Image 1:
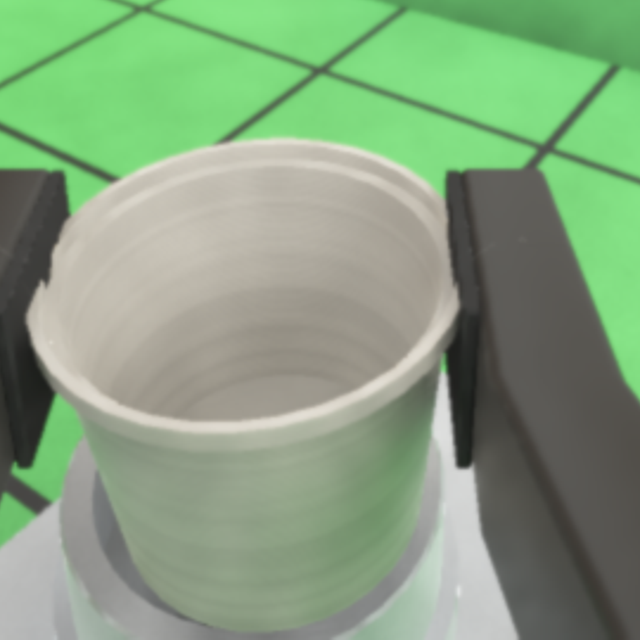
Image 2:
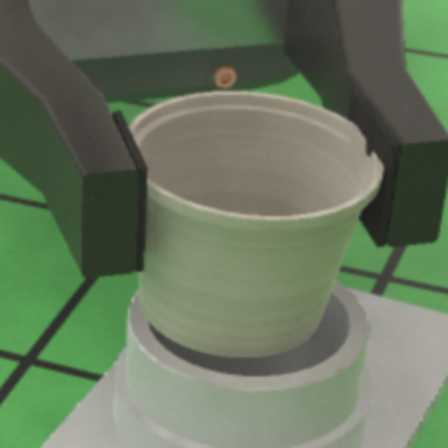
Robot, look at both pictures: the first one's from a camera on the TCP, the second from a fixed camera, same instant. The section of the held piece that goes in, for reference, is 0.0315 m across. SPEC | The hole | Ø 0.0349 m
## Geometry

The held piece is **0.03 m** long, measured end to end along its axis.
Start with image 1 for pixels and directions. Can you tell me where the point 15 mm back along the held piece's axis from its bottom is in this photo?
(263, 377)
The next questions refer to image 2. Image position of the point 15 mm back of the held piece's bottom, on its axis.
(240, 230)
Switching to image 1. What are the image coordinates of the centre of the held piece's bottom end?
(274, 487)
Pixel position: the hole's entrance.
(254, 470)
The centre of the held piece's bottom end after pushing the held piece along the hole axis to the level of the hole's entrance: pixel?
(274, 495)
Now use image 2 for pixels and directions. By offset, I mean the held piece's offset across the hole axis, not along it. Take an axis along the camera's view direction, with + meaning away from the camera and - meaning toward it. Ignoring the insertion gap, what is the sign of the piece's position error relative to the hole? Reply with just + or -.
+
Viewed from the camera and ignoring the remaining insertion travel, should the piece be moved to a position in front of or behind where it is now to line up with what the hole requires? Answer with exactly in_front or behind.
in_front
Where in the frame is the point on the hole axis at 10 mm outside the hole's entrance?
(252, 268)
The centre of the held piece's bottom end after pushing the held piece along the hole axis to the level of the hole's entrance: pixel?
(229, 309)
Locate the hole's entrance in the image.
(247, 317)
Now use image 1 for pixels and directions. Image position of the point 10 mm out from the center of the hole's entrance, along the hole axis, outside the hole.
(251, 402)
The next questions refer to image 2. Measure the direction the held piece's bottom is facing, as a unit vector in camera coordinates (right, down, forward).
[-0.03, 0.76, 0.64]
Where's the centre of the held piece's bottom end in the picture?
(230, 303)
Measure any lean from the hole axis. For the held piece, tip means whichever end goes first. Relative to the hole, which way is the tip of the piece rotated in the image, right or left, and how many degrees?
Left, 3 degrees
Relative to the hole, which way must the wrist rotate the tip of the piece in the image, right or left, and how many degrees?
Right, 3 degrees
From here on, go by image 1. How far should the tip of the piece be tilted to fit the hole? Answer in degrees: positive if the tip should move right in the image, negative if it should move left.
-3°
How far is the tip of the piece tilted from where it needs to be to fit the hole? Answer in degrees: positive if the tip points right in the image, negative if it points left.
+3°
